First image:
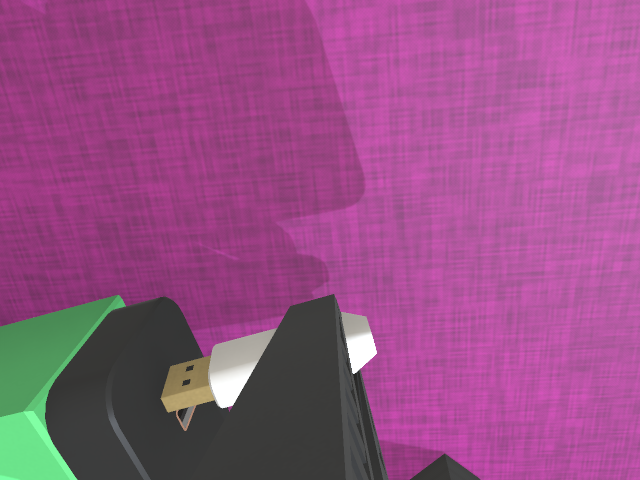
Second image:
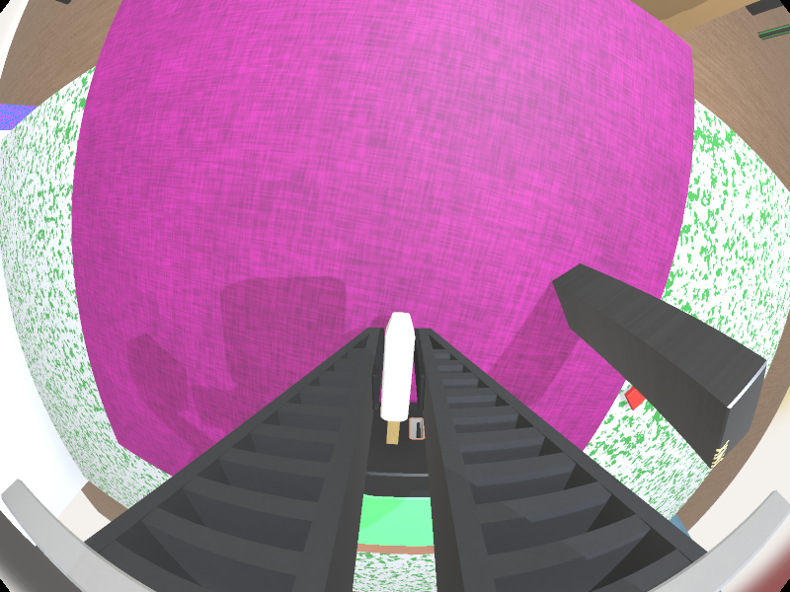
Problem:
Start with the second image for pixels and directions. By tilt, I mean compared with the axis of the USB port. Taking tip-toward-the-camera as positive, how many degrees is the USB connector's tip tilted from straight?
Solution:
8 degrees
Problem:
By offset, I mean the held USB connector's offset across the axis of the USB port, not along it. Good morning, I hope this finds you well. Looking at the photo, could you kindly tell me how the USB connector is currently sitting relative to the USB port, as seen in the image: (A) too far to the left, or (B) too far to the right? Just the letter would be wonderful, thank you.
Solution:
A
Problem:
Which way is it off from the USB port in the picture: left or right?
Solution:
Left
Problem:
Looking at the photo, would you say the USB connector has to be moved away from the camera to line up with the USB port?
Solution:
Yes
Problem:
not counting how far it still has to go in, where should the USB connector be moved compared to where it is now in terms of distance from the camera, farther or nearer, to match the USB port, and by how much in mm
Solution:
farther, 6.1 mm
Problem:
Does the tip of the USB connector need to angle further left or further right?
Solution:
Further right
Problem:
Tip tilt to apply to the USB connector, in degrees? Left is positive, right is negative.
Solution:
-3°
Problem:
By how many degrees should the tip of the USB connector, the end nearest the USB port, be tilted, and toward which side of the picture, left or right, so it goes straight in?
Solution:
3° to the right
